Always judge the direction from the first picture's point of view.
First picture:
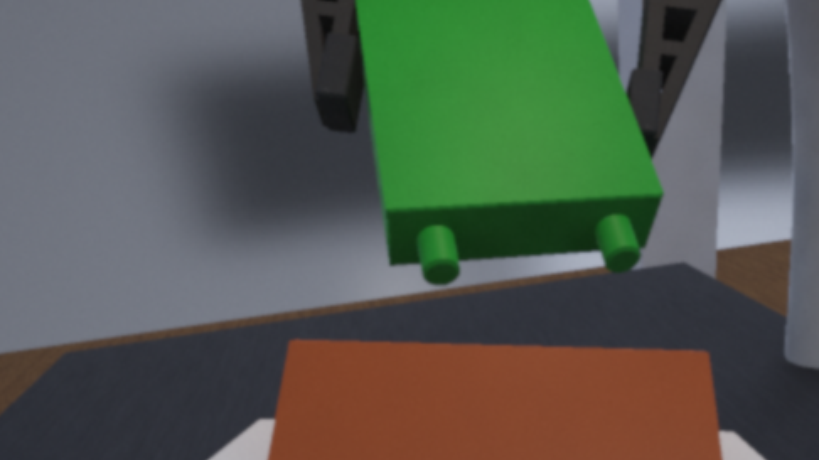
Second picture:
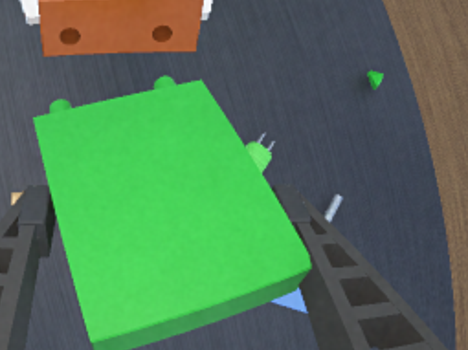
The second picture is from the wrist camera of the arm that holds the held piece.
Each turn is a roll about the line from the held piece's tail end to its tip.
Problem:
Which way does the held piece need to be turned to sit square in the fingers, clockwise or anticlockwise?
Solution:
anticlockwise
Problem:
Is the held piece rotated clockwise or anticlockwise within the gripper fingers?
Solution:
clockwise
